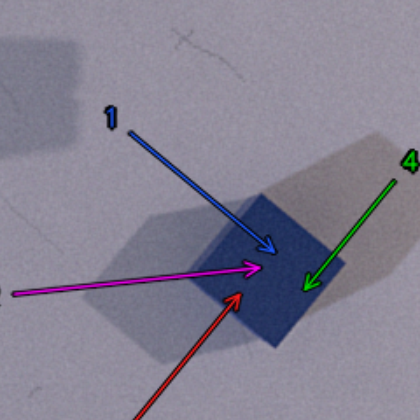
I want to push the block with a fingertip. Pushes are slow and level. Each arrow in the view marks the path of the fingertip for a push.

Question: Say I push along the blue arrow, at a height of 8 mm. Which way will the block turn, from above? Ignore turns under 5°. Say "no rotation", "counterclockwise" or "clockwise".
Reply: clockwise

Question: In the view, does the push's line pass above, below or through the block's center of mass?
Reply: Above it

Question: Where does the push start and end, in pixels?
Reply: From (130, 133) to (273, 251)
